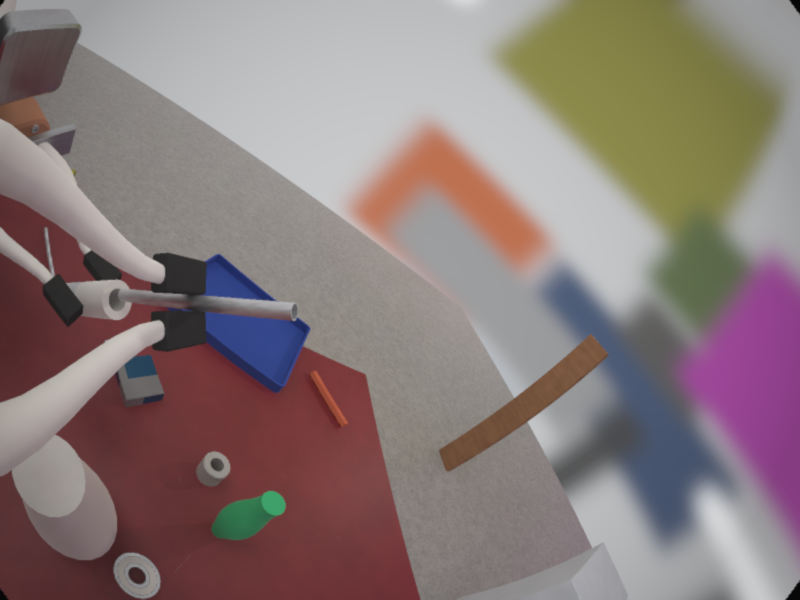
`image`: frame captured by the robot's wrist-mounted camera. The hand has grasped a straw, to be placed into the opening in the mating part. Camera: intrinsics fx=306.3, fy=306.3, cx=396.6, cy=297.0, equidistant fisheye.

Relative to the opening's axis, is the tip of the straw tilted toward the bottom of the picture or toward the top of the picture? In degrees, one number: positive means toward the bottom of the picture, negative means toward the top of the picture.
-3
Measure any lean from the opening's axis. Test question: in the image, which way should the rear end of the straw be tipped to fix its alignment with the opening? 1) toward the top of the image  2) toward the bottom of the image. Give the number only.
1
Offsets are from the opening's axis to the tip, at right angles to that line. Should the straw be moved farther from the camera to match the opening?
No
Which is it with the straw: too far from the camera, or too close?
Too far from the camera, 1.2 mm.
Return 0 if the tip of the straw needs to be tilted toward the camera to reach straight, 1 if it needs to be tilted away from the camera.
1
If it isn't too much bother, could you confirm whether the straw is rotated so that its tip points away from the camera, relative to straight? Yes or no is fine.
No
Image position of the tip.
(122, 295)
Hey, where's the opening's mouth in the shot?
(117, 299)
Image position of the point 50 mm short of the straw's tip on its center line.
(213, 304)
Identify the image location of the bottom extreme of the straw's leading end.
(122, 301)
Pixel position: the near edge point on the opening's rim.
(108, 299)
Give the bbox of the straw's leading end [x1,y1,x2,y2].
[118, 288, 127, 301]
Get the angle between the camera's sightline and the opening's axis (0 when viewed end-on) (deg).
32°
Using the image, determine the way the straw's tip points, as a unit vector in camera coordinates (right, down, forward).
[-1.00, -0.06, 0.06]
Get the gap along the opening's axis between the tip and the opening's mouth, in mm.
2.6 mm
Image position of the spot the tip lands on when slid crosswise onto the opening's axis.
(120, 299)
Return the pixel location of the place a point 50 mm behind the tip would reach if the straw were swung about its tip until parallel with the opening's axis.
(210, 295)
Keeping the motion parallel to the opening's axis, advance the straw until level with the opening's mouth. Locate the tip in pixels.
(119, 295)
